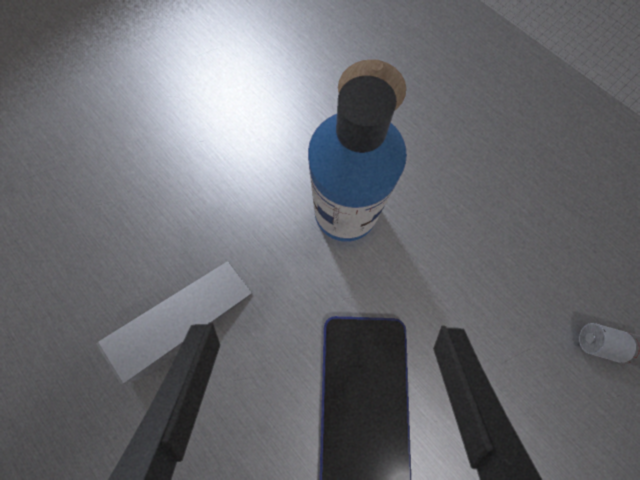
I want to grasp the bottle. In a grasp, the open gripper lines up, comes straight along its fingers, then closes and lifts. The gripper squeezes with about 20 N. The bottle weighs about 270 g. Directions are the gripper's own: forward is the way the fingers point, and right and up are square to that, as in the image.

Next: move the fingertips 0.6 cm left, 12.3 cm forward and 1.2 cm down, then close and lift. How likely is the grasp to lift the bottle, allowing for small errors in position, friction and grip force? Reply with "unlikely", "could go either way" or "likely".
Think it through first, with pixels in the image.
Open fingertips: [263, 198] and [374, 199]
Their height above the table: 8.2 cm
Way in: a finger hits the bottle at [378, 201].
Answer: unlikely

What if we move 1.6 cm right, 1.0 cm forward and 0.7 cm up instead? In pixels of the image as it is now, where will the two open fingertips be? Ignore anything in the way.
[264, 300] and [477, 303]

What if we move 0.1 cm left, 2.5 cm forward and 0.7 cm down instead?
[234, 296] and [412, 298]
